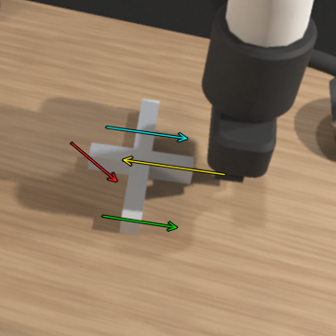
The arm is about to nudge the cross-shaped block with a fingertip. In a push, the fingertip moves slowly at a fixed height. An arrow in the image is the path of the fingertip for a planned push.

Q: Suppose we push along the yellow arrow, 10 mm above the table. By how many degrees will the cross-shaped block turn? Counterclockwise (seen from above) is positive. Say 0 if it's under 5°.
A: 0
